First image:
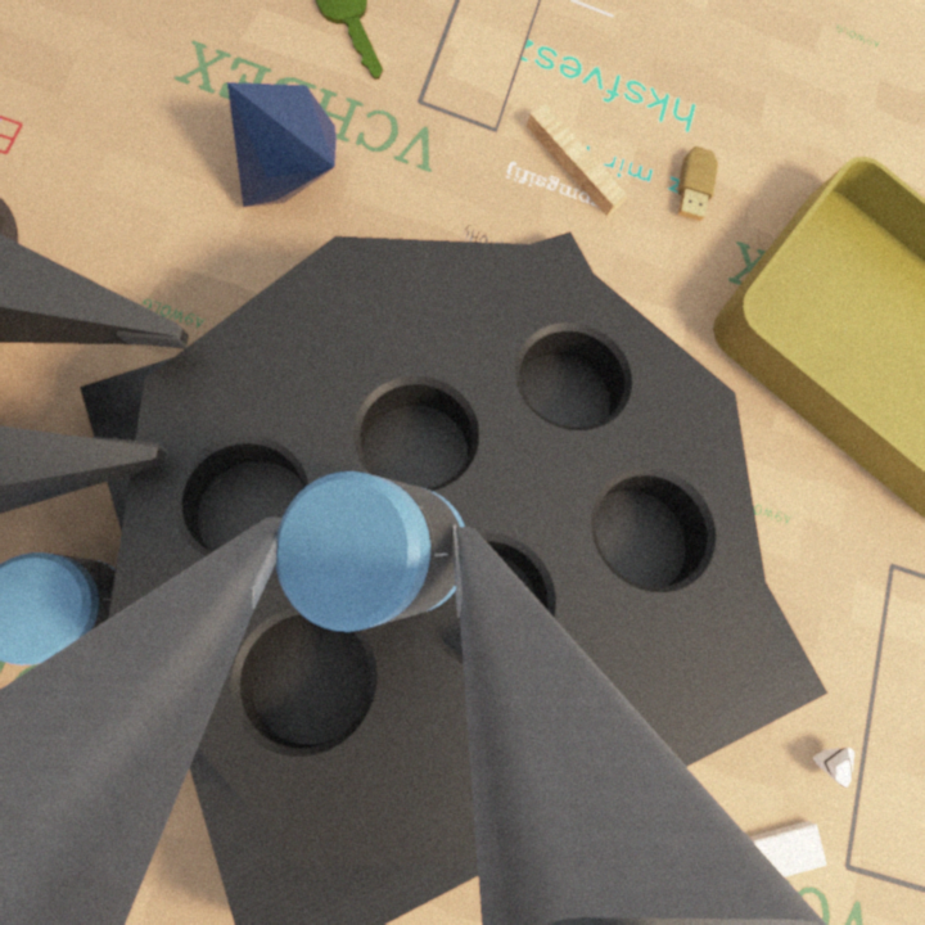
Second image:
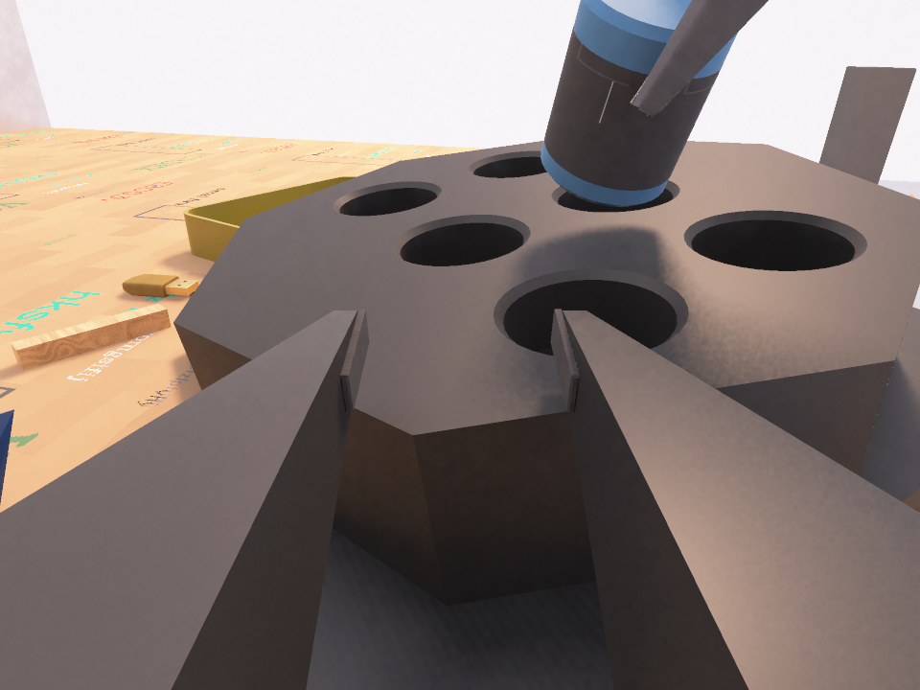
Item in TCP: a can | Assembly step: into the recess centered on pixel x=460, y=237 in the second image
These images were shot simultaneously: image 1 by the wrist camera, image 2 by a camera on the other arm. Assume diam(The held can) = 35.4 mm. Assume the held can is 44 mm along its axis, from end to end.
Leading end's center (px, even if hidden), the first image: (410, 549)
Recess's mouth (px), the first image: (416, 432)
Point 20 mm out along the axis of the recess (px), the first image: (418, 407)
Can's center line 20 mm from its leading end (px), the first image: (383, 549)
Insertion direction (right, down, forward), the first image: [-0.09, 0.33, 0.94]
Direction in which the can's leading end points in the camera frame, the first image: [0.27, 0.12, 0.96]
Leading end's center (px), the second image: (601, 171)
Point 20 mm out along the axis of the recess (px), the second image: (452, 168)
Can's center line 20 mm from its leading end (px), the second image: (625, 103)
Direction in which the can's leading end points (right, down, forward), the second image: [-0.12, 0.63, 0.77]
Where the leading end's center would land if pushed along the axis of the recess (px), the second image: (600, 220)
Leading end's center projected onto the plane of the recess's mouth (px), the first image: (409, 559)

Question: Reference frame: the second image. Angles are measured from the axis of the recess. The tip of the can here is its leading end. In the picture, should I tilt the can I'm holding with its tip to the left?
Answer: No

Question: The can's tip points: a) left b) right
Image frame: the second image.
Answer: a

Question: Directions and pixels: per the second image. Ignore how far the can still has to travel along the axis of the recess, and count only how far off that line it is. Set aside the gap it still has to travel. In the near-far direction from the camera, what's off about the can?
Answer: It's too far from the camera.

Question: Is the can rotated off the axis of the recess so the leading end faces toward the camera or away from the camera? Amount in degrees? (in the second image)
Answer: 18.9 degrees away

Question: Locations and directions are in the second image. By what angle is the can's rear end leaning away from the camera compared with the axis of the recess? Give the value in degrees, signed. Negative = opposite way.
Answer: -18.9

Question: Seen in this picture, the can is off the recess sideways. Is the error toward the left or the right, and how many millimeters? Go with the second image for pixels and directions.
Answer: Toward the right, 40.6 mm

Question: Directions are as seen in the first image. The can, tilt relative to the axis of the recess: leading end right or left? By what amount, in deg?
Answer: 20.1 degrees right

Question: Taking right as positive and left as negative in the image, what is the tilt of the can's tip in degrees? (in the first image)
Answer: 20.1°
